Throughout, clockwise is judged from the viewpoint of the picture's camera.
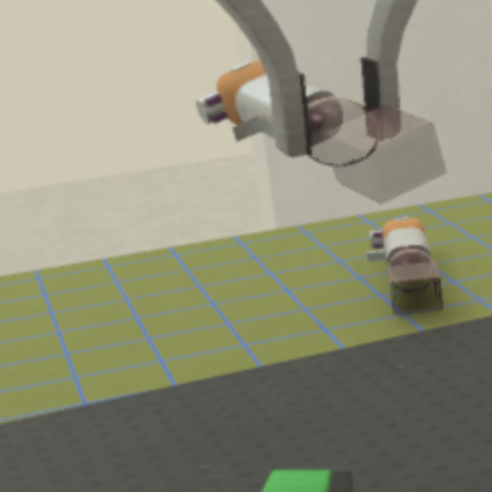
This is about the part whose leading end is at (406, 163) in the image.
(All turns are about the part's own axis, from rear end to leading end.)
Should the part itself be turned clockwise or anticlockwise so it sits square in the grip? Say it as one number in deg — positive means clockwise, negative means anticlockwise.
13
